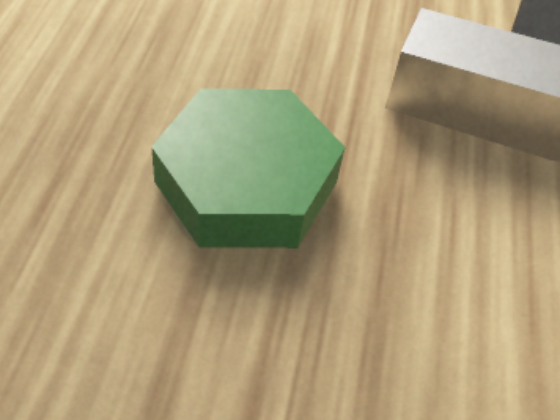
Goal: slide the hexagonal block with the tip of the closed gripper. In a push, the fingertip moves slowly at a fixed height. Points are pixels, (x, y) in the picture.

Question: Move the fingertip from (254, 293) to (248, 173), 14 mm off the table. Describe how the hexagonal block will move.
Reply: It slides along with almost no turn.
